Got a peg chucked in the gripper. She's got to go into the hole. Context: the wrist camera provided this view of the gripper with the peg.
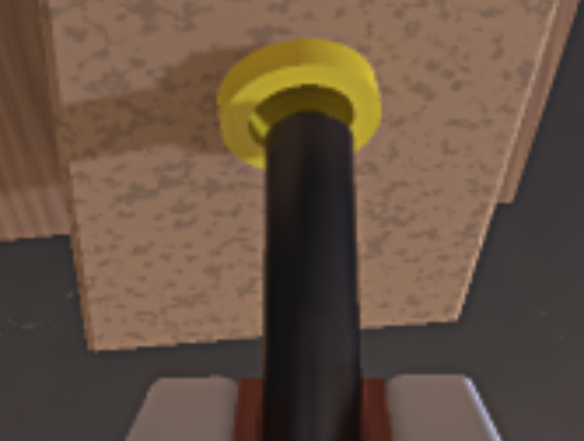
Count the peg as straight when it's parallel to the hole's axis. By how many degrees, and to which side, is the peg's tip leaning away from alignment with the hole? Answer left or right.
8 degrees, right
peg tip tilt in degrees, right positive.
8
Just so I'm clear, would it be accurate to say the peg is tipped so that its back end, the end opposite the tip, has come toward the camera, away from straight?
No
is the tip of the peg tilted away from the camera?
no
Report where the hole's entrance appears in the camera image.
[301, 120]
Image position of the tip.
[309, 126]
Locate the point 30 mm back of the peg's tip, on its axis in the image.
[311, 392]
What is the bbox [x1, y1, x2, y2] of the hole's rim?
[248, 84, 354, 155]
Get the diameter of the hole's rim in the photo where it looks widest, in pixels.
107 px
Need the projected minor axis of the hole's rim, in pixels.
69 px
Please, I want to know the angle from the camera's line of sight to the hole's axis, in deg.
49°
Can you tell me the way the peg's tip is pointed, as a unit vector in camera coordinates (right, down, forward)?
[0.00, -0.94, 0.35]
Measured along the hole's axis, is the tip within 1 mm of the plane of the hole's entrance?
yes
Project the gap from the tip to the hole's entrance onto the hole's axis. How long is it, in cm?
0.07 cm
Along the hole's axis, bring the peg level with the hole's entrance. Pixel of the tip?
[308, 121]
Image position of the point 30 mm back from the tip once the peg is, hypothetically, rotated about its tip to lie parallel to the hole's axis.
[355, 371]
